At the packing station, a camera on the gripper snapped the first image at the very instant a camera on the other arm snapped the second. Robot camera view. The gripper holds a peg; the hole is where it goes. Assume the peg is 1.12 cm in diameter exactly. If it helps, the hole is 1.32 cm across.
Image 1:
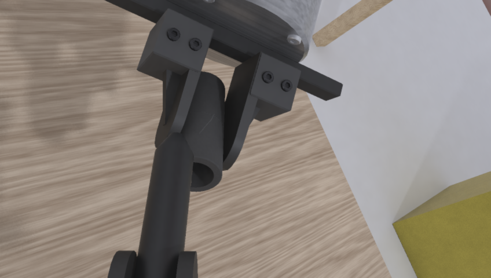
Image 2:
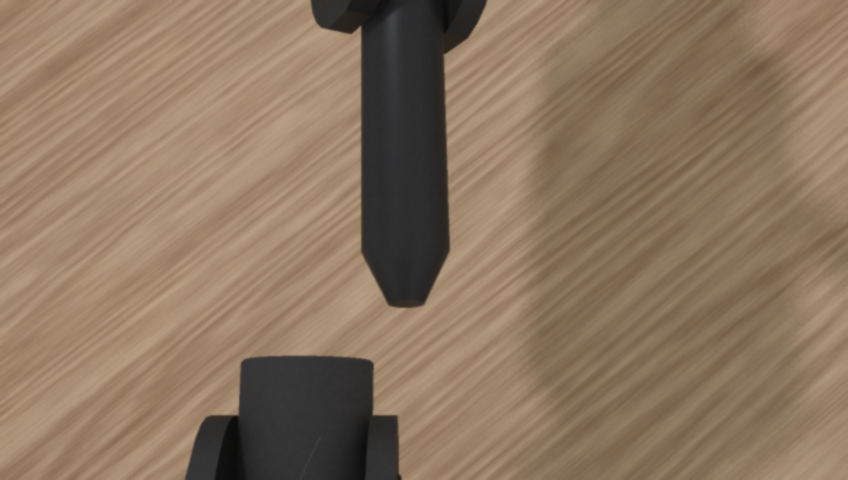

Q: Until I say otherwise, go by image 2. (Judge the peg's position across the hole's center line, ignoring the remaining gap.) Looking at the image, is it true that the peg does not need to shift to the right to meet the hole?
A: Yes
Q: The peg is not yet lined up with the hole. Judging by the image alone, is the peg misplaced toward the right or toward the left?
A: Toward the right
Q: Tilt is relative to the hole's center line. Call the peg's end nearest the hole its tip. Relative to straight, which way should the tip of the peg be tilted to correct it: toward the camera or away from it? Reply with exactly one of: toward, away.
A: away
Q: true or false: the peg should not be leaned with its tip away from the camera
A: false
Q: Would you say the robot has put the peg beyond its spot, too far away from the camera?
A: No
